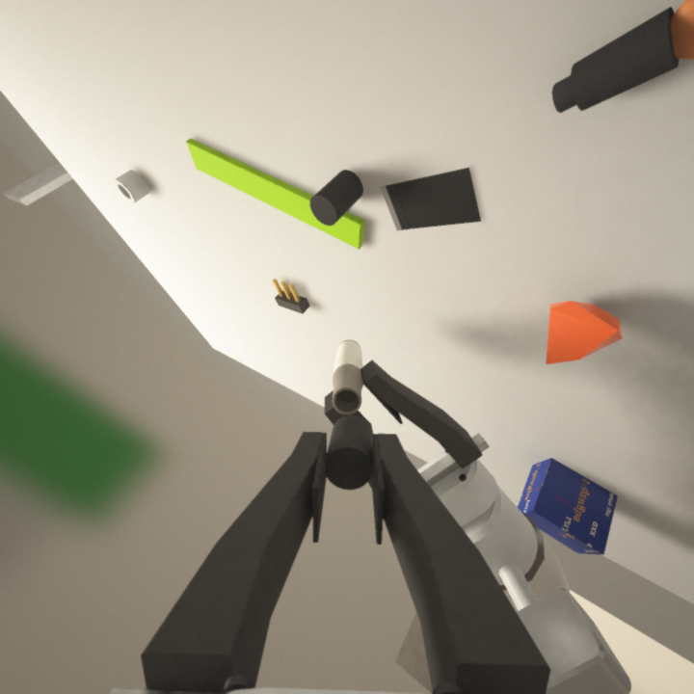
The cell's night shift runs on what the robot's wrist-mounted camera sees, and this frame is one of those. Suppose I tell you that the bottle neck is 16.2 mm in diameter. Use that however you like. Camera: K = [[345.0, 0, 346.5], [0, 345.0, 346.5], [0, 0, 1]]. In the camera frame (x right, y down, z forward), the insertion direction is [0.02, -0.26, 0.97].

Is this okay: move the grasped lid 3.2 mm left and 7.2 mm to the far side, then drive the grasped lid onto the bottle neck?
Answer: Not yet. That move goes the wrong way. Swing the grasped lid's rear end 3° right, pivoting on its leading end. Shift the grasped lid 3.2 mm left and 7.2 mm to the near side. Then slide it straight on.
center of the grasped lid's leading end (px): (352, 433)
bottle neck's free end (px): (347, 401)
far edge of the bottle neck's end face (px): (346, 414)
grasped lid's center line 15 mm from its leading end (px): (350, 449)
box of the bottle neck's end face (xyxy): [332, 387, 361, 414]
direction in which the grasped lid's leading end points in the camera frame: [0.07, -0.25, 0.97]
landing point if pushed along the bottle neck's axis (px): (352, 413)
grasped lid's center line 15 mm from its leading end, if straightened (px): (352, 449)
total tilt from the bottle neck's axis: 3°
